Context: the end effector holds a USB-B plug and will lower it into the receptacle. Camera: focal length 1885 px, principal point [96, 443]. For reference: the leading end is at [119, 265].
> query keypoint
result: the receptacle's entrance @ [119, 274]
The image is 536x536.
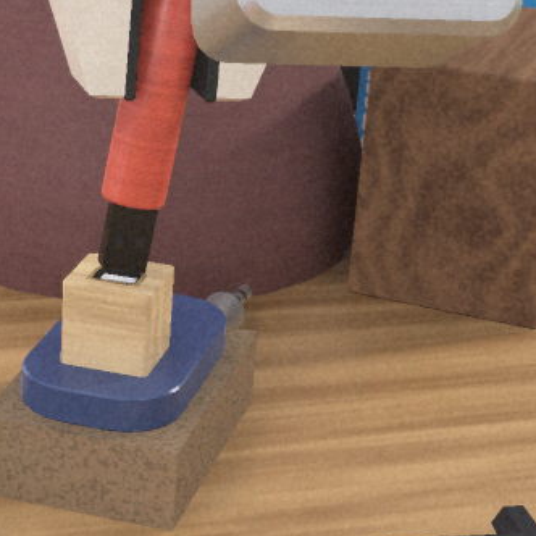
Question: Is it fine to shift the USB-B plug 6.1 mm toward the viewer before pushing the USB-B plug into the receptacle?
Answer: Not yet. That move goes the wrong way. Swing the USB-B plug's rear end 8.6° to the left and 5.7° toward the viewer, pivoting on its leading end. Turn it 29.7° clockwise, as seen from its rear end. Move the USB-B plug 6.1 mm away from the viewer. Then slide it straight in.
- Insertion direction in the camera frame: [-0.04, 0.89, 0.46]
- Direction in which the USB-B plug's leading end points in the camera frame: [-0.19, 0.91, 0.36]
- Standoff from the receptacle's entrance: 4.2 mm
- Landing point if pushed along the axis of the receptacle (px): [118, 286]
